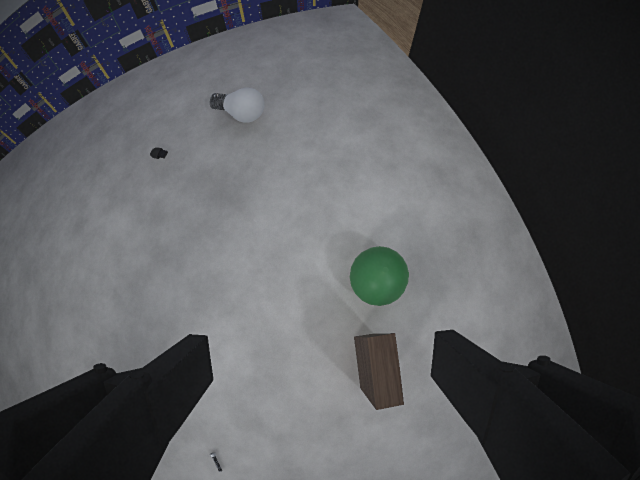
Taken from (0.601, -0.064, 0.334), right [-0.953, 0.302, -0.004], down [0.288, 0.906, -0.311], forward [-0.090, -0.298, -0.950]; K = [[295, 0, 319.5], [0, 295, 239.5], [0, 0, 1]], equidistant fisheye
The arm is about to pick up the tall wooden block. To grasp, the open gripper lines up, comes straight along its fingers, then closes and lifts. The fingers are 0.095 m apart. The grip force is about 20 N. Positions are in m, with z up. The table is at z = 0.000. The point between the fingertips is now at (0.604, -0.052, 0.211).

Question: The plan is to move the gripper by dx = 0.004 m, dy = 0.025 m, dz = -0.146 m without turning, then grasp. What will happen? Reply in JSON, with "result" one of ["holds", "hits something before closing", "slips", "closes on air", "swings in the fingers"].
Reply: {"result": "hits something before closing"}
